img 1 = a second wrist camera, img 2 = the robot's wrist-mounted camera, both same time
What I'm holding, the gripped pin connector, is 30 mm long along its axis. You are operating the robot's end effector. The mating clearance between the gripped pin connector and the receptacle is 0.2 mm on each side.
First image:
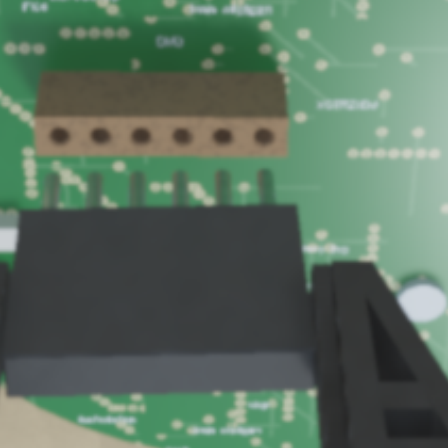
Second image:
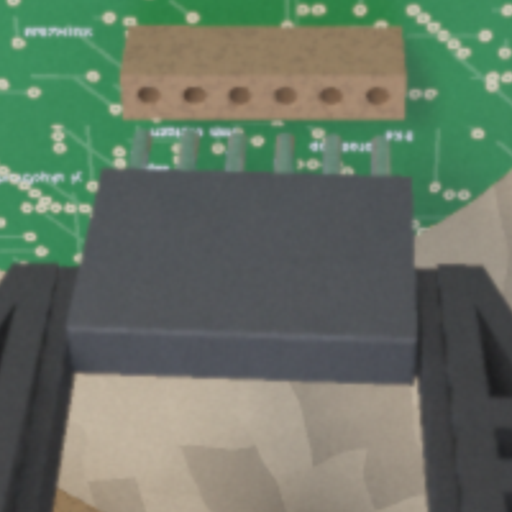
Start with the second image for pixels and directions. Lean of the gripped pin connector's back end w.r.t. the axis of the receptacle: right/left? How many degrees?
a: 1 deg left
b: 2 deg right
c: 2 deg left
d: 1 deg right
c
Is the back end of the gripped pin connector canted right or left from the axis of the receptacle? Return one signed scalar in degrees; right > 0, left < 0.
-2
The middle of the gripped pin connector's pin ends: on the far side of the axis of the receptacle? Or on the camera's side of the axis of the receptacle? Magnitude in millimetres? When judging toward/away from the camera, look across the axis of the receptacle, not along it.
camera's side, 0.1 mm
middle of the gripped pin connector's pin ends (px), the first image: x=158, y=176
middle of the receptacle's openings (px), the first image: x=161, y=137
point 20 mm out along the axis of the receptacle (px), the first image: x=155, y=252
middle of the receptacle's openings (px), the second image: x=263, y=97
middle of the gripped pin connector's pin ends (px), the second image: x=261, y=139
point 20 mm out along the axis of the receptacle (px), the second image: x=258, y=222
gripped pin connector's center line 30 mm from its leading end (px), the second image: x=241, y=357
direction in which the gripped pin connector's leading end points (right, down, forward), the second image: [0.05, -0.50, 0.86]
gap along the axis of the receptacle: 7.3 mm
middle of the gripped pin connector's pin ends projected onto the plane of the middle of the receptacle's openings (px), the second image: x=263, y=97
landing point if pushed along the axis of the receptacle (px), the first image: x=160, y=137
